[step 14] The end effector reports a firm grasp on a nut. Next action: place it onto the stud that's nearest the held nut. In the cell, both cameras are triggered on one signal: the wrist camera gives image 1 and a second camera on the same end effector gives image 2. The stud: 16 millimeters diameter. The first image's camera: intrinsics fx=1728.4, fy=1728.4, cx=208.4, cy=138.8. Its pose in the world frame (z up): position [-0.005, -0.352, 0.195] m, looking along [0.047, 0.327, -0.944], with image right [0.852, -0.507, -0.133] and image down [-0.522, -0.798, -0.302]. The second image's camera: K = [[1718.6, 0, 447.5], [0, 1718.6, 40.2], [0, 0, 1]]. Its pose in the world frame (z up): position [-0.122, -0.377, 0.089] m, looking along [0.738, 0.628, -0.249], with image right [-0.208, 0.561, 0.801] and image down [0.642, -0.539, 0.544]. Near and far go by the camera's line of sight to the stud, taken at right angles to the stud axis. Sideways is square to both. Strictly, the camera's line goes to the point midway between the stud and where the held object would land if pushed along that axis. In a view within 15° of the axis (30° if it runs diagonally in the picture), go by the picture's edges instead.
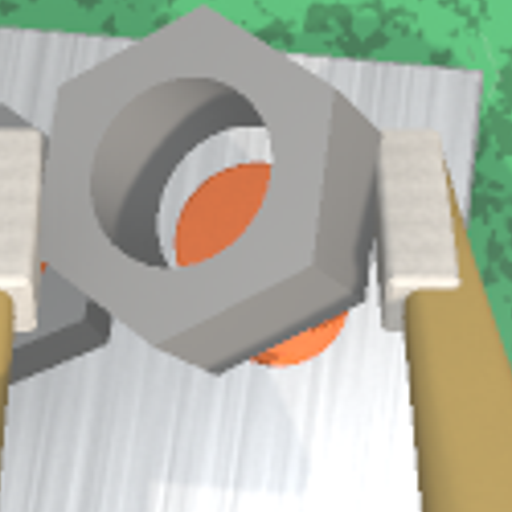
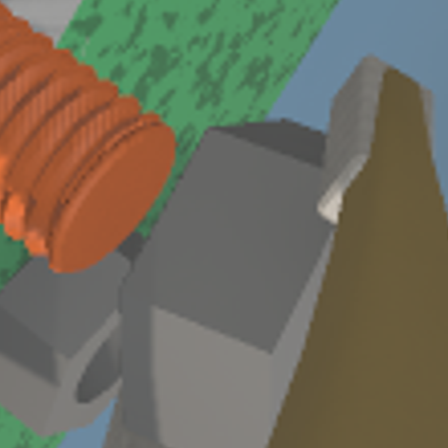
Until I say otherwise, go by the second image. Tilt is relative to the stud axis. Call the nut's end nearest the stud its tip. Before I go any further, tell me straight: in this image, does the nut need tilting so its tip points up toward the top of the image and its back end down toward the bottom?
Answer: Yes

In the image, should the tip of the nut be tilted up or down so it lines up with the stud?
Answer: up

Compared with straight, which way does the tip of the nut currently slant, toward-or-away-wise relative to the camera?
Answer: Away from the camera

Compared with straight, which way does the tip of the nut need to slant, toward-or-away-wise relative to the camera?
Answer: Toward the camera

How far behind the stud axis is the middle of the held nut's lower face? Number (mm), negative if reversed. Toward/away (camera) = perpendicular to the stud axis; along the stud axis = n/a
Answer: 0
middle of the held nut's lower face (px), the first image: (241, 213)
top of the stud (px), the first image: (253, 238)
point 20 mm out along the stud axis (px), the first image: (227, 179)
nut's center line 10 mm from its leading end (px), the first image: (196, 182)
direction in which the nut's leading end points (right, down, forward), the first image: [0.40, 0.30, 0.87]
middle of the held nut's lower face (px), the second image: (204, 266)
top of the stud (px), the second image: (119, 202)
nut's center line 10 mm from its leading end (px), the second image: (309, 307)
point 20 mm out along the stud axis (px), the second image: (301, 339)
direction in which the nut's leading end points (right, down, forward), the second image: [-0.90, -0.30, 0.31]
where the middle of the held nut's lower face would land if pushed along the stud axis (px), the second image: (119, 201)
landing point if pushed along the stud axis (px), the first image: (252, 239)

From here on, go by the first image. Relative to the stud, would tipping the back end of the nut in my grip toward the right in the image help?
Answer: Yes

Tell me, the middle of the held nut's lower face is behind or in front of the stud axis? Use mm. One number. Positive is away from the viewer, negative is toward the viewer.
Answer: 0
